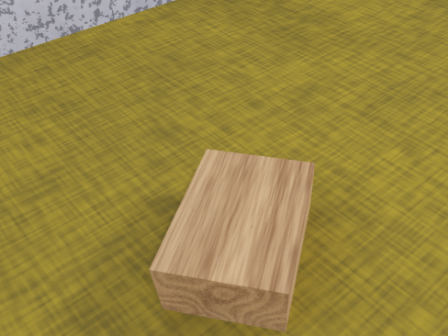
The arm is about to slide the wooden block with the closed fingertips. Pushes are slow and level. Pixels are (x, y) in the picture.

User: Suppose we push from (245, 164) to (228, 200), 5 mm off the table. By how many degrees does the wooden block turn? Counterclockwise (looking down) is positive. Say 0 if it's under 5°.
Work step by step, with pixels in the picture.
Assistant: In the picture, it goes mostly down.
The center of mass is at (242, 232). Projected to the push's height, it's at (243, 245).
The push's line passes left of the center of mass.
Pushing down, left of the center of mass, turns it counterclockwise.
Answer: 13
